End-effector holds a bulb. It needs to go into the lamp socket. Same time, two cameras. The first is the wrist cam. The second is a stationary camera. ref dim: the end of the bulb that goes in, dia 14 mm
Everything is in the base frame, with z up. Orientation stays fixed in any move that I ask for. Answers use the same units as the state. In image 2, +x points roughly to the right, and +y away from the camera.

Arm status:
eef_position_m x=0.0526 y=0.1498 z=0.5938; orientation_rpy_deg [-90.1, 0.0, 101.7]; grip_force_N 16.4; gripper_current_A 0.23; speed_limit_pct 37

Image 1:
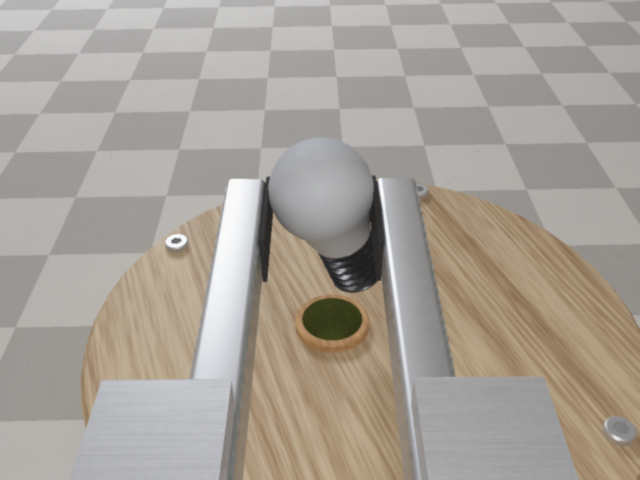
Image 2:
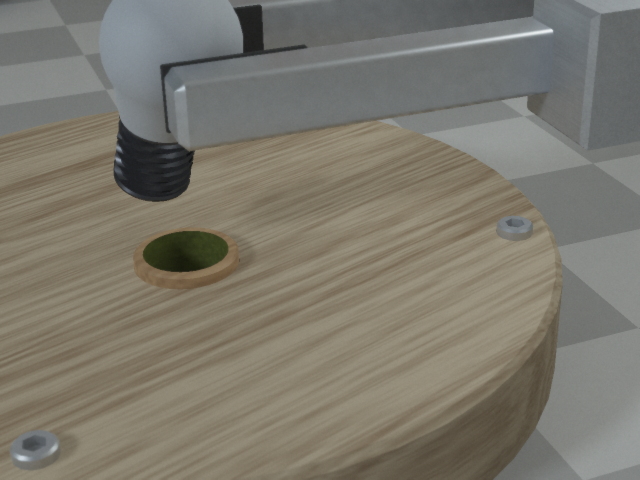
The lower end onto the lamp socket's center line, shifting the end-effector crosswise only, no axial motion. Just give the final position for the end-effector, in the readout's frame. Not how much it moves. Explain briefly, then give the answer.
Now at x=0.0526 y=0.1498 z=0.5938
Move by x=0.0050 y=-0.0057 z=0.0000
x: 0.0526 + 0.0050 = 0.0576
y: 0.1498 - 0.0057 = 0.1441
z: 0.5938 + 0.0000 = 0.5938
Final answer: x=0.0576 y=0.1441 z=0.5938
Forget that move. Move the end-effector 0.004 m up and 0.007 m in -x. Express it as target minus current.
x=-0.0070 y=0.0000 z=0.0040
